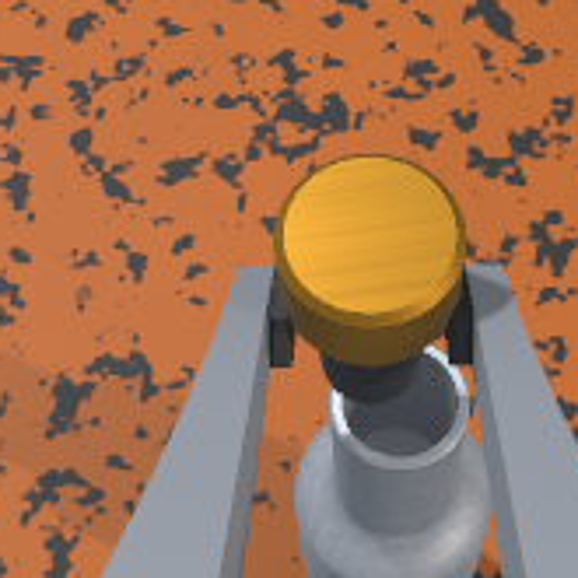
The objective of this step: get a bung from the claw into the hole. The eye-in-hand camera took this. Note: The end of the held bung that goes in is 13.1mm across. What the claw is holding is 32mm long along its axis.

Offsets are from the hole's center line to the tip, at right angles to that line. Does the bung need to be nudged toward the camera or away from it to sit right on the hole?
Toward it
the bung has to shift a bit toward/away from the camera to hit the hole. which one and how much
toward, 2.7 mm
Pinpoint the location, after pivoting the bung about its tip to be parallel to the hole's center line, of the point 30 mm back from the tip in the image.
(371,242)
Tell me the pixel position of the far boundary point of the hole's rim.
(401,346)
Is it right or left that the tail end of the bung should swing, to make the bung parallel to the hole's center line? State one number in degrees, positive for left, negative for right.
0
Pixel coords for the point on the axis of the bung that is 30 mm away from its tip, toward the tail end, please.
(370,243)
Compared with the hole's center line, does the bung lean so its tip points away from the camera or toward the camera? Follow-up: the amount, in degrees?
0°
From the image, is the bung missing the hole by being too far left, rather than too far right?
Yes
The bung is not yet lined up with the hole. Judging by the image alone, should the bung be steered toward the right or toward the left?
Toward the right
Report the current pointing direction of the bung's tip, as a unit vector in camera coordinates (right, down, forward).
[0.00, 0.38, 0.92]
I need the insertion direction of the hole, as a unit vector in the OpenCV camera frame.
[-0.01, 0.39, 0.92]
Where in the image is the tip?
(370,357)
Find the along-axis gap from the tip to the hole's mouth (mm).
7.0 mm
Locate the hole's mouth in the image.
(399,400)
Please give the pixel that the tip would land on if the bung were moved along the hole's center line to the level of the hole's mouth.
(370,378)
